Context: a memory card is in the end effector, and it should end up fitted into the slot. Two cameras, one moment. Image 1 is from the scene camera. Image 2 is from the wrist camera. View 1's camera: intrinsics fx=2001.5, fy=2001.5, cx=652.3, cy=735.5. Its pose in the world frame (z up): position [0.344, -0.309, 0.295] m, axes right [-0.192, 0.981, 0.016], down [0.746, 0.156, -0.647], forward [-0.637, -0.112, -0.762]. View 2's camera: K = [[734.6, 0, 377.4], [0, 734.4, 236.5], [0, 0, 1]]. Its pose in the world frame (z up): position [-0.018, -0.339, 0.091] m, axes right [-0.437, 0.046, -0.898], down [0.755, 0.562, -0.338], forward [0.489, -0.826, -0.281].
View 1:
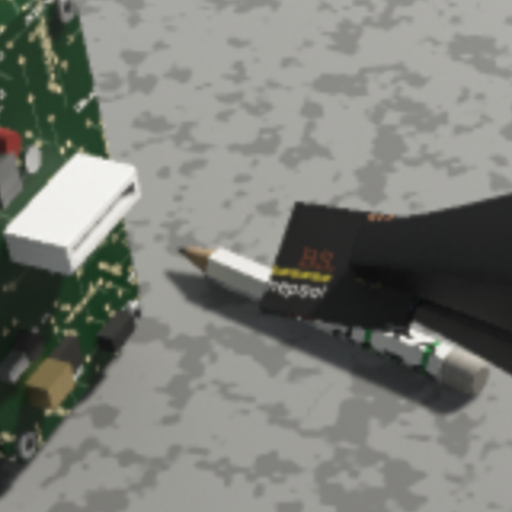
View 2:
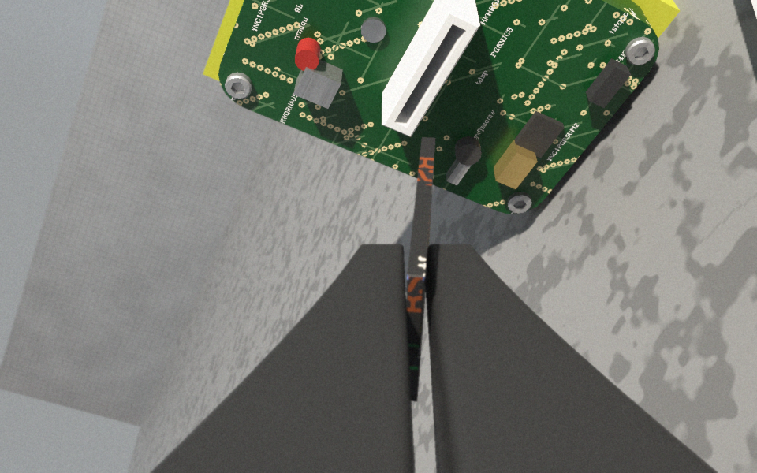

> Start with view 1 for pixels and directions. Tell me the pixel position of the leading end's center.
[278, 256]
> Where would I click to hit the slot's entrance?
[104, 220]
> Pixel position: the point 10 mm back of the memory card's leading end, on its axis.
[323, 263]
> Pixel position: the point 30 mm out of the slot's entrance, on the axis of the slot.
[237, 251]
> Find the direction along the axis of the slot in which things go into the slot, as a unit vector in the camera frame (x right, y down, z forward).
[-0.95, -0.26, 0.20]
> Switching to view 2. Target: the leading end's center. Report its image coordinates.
[425, 199]
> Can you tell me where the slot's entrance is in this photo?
[428, 78]
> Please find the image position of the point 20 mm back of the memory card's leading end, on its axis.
[418, 281]
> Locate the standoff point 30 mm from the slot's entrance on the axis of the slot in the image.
[434, 164]
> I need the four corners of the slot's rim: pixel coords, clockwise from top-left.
[452, 24], [466, 30], [406, 127], [394, 122]
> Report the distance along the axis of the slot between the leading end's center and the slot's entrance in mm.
40 mm
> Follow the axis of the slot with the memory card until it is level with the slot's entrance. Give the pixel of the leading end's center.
[418, 78]
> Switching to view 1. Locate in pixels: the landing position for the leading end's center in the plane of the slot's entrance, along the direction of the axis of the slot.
[100, 215]
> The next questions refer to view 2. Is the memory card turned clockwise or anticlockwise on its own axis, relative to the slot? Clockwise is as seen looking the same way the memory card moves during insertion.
anticlockwise
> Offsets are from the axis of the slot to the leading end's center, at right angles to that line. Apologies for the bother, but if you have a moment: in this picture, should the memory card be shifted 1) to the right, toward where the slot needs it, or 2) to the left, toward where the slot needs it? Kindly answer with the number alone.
1
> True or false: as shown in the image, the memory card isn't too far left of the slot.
False
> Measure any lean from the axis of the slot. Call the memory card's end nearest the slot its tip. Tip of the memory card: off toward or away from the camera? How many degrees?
Away, 3°
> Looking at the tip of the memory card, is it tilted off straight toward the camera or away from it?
Away
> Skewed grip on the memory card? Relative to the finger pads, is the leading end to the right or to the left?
right
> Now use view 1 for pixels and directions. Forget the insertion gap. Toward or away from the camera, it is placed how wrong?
Too much toward the camera
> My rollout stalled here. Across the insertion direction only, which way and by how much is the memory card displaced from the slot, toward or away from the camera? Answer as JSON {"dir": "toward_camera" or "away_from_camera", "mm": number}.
{"dir": "toward_camera", "mm": 2}
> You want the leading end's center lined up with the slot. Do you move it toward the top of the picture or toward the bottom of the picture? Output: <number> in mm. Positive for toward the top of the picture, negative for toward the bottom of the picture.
-1
